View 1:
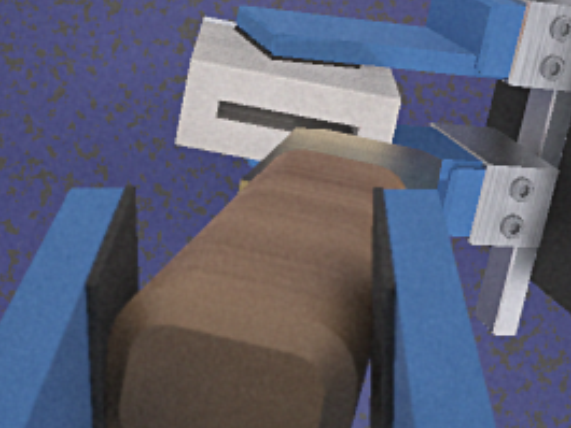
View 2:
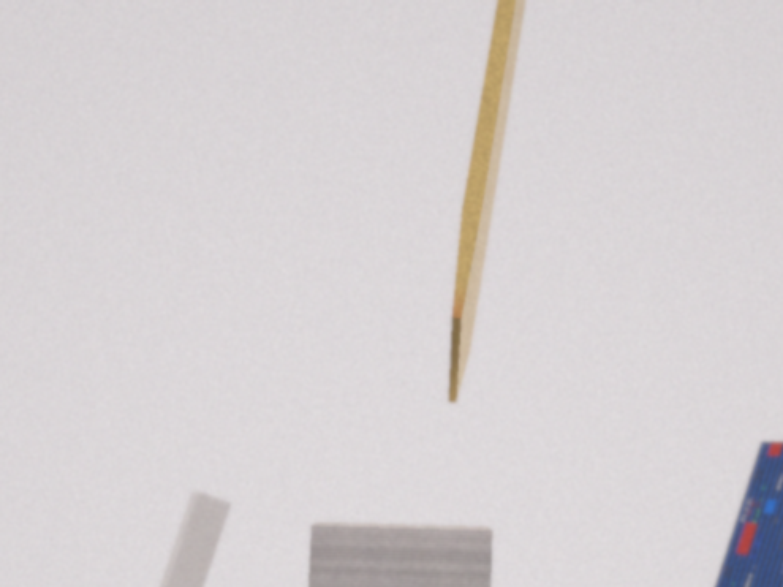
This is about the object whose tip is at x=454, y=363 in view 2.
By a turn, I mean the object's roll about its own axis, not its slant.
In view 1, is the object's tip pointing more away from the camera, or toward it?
Away

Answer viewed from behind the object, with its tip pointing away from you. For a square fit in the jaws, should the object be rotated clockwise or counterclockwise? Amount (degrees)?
Counterclockwise, 11.1 deg
